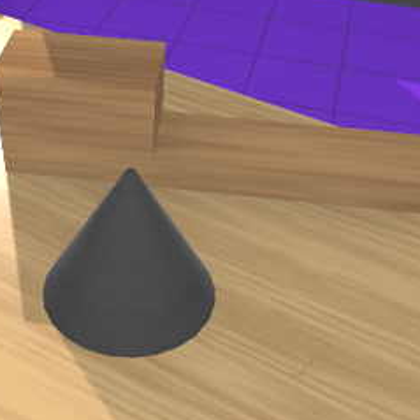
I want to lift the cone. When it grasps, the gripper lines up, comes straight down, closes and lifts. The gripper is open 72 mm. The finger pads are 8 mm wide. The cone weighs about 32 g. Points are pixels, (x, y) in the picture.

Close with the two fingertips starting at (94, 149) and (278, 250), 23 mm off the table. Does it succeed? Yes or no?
No
